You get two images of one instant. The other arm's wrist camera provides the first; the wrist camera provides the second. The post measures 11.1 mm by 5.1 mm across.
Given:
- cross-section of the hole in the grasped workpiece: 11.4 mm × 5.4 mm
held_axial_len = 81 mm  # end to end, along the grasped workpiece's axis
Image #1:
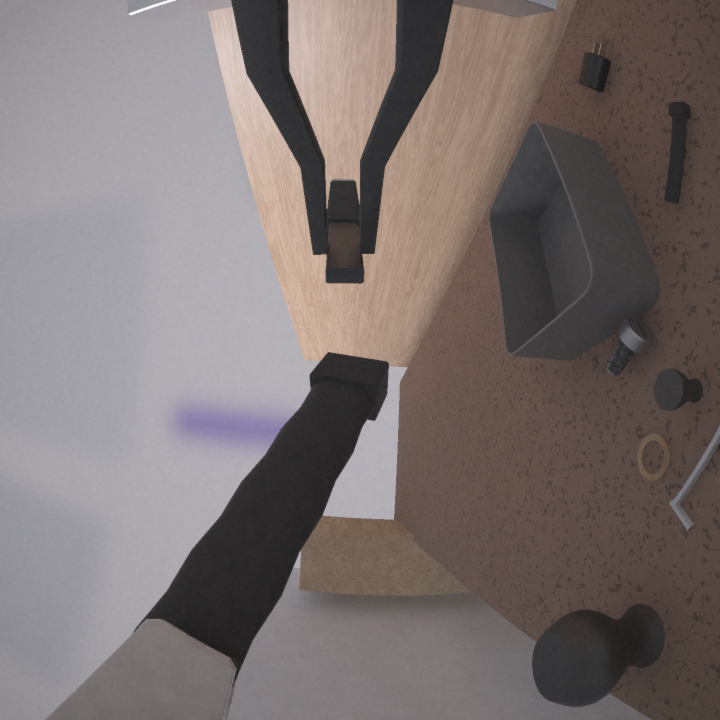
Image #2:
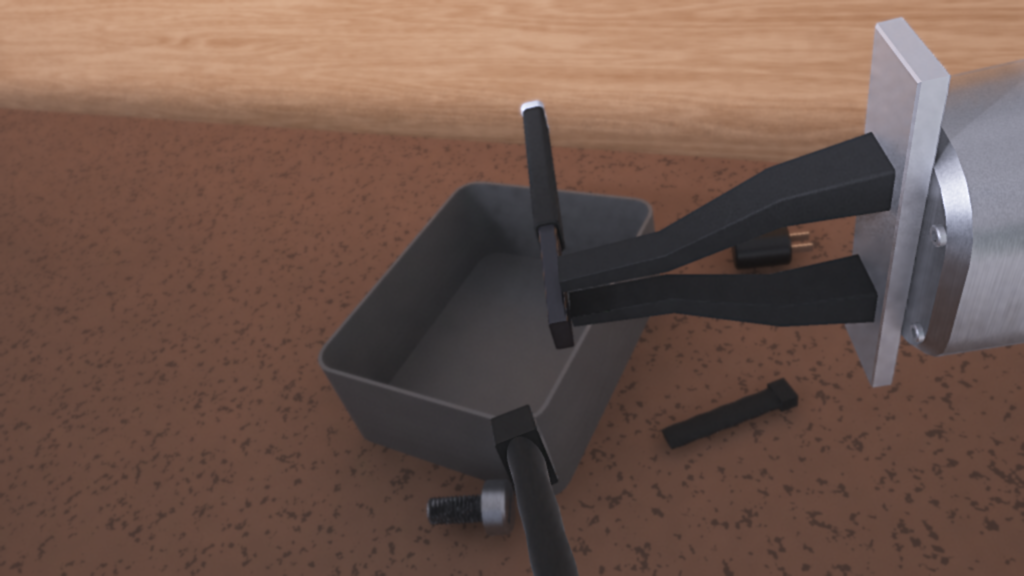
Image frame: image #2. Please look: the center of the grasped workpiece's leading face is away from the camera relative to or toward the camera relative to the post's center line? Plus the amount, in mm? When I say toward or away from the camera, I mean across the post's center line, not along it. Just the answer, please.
Away, 5.1 mm
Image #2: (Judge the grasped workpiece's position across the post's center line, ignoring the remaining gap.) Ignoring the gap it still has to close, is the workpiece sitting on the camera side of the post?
No
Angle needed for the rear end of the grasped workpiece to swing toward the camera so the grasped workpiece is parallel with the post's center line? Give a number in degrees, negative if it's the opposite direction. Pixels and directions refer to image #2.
-23
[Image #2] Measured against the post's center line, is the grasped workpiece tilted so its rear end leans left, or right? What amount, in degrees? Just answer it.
Right, 7°
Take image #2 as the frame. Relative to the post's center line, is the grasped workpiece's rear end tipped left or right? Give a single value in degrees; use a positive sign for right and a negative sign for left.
7
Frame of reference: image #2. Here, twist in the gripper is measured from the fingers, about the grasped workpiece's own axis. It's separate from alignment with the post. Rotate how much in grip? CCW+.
-18°
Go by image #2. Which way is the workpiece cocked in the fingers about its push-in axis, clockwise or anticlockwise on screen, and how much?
anticlockwise, 18°
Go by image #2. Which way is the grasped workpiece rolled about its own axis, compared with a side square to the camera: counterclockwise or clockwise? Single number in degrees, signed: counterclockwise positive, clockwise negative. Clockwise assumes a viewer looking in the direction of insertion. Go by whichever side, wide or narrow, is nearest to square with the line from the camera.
7
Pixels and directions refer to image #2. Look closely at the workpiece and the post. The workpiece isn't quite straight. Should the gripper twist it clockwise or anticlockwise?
clockwise
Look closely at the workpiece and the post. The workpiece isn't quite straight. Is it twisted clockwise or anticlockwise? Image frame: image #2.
anticlockwise
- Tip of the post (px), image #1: [344, 275]
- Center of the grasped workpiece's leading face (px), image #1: [357, 373]
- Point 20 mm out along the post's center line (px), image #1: [345, 316]
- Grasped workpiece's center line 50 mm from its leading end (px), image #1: [257, 535]
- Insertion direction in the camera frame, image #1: [-0.05, -0.68, 0.73]
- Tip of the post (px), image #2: [561, 335]
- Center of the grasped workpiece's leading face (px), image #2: [520, 436]
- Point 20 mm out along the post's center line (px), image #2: [569, 398]
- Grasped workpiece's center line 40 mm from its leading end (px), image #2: [551, 557]
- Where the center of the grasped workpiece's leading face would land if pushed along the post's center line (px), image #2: [515, 351]
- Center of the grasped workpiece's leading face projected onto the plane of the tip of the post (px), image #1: [354, 313]
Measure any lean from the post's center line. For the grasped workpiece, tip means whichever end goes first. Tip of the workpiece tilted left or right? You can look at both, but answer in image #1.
Right
